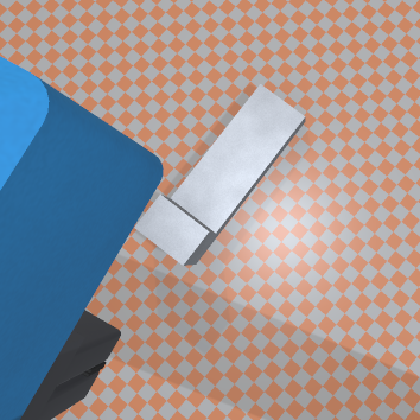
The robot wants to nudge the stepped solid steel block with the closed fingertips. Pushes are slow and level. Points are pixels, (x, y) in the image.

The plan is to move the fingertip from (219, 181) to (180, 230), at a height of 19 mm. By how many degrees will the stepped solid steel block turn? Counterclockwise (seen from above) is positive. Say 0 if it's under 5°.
0
